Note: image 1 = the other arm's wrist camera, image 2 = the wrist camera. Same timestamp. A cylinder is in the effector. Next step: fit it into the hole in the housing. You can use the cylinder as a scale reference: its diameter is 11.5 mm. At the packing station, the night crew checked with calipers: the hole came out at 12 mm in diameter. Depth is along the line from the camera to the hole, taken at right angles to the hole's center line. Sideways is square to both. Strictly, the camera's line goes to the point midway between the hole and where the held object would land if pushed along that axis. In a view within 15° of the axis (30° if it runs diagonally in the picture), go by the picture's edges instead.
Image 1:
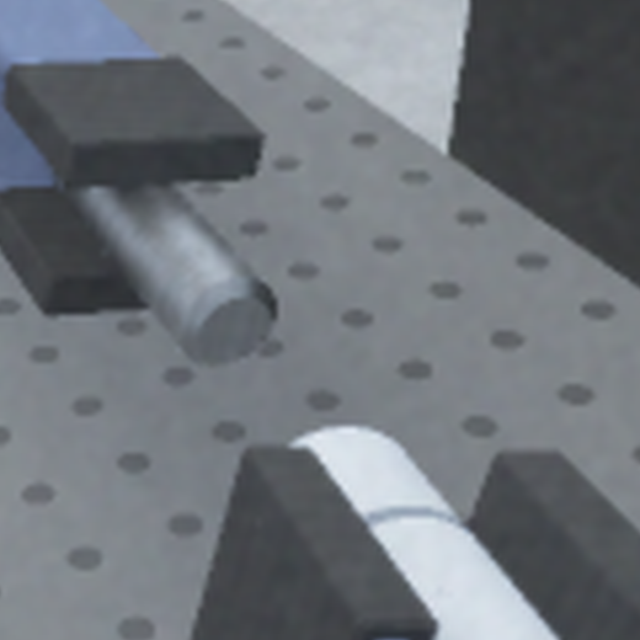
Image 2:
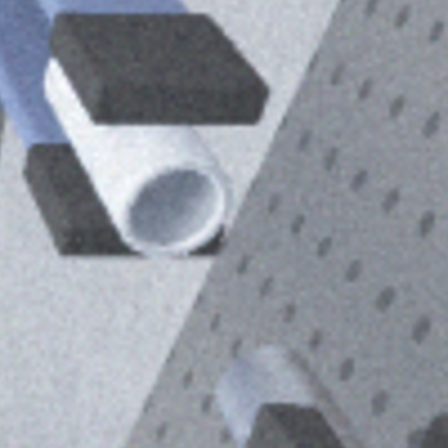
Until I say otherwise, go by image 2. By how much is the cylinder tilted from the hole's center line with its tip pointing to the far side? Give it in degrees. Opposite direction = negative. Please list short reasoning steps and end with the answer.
If it were straight, the cylinder would be seen about 44° from end-on
It's seen about 37° from end-on
Its back end leans 44 - 37 = 7° to the near side, so its tip points to the far side
Answer: 7
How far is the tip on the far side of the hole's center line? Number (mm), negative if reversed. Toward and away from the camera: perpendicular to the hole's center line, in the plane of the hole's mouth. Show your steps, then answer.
Image 2: tip at [260, 382], hole at [176, 210]
Image 1: tip at [234, 330], hole at [325, 498]
Let g be the gap along the axis, d the offset away from image 2's camera, and s the offset to the right in image 2
s ≈ -2.0 mm
In image 2 it looks 22.8 mm out along the axis: 0.6 g + 0.8 d + 0.01 s = 22.8
In image 1 it looks 21.0 mm out along the axis: 0.64 g - 0.76 d - 0.12 s = 21.0
Solving: g = 35.1 mm, d = 2.2 mm
Answer: 2.2
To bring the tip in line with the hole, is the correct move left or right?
Right
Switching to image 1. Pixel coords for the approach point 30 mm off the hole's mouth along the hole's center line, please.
[221, 350]
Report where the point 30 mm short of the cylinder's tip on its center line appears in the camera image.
[132, 209]
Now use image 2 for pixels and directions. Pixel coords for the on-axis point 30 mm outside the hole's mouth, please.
[253, 337]
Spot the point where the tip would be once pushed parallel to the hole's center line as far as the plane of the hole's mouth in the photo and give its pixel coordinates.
[170, 229]
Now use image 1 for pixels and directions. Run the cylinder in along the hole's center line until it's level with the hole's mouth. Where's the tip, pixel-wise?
[357, 498]
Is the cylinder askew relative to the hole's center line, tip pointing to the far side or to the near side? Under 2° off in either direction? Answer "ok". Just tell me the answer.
Far side
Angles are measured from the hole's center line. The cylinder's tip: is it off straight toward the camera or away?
Away, by 7°.
